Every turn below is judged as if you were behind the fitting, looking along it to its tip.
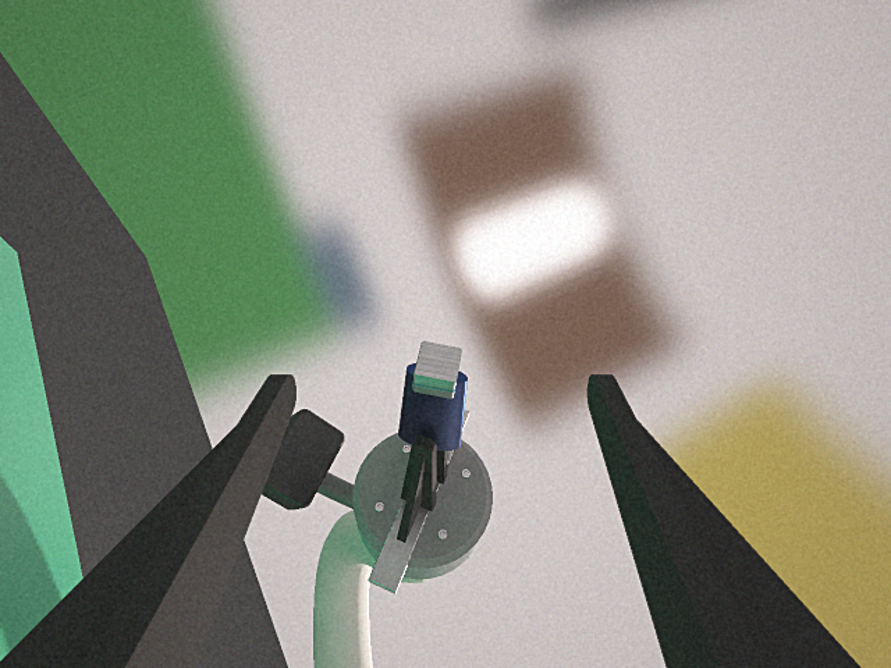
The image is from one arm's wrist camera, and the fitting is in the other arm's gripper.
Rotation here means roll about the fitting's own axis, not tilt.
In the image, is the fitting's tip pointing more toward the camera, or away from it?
toward
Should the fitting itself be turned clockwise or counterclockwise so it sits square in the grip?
counterclockwise
